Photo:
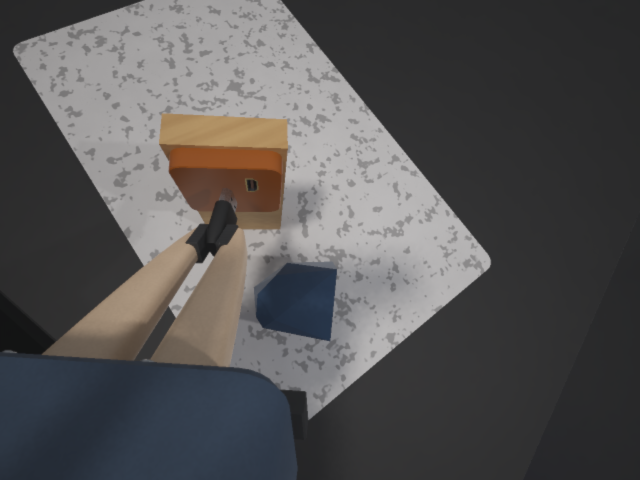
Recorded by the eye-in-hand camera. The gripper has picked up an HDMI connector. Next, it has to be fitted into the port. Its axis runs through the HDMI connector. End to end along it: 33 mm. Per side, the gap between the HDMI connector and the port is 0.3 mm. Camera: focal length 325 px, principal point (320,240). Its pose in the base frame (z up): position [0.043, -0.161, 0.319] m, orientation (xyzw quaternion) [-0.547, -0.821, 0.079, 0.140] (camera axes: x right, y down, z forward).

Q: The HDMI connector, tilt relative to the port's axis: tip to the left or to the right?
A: Right

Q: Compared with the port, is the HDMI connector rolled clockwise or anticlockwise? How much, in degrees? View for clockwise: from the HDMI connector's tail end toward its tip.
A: Anticlockwise, 12°

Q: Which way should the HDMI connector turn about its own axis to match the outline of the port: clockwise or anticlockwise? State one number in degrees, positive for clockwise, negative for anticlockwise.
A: +12

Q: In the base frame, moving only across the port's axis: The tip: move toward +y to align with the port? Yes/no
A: Yes

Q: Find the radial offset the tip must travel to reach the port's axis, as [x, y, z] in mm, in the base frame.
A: [-4.4, 9.7, -3.2]

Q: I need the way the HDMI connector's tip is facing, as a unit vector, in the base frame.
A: [-0.93, -0.25, -0.26]

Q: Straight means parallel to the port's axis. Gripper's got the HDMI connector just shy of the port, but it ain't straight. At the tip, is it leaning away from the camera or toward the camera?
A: Away

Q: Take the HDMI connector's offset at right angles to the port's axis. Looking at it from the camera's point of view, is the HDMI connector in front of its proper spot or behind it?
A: front
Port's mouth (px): (252,185)
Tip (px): (230,196)
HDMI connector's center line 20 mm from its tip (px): (221,228)
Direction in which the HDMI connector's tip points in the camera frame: [0.07, -0.84, 0.54]
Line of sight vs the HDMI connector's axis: 53°
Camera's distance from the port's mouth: 18.3 cm
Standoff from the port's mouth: 8 mm
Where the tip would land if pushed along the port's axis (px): (231,182)
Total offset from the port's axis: 11 mm
